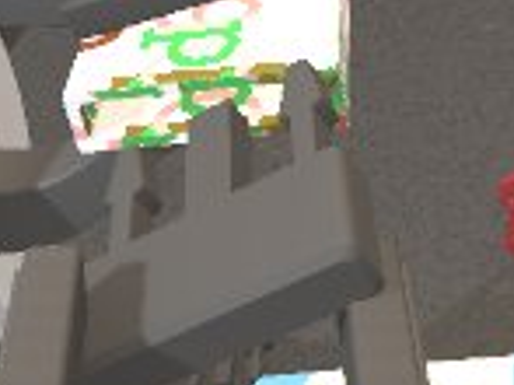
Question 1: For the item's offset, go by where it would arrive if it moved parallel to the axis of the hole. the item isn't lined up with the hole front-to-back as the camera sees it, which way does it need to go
back, away from the camera

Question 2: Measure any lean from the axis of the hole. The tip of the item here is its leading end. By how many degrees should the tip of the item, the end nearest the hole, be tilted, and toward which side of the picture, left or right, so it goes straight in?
6° to the right

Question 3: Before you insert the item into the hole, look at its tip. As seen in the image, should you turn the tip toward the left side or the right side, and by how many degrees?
The right side, 6 degrees

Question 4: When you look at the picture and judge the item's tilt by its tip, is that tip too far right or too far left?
The tip is too far left.

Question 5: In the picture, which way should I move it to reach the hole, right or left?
left

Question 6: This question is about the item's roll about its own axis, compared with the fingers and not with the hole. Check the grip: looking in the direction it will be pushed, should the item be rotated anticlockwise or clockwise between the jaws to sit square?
It should be rotated clockwise between the jaws.

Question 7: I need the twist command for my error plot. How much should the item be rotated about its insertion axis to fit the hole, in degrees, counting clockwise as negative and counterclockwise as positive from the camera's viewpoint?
-22°
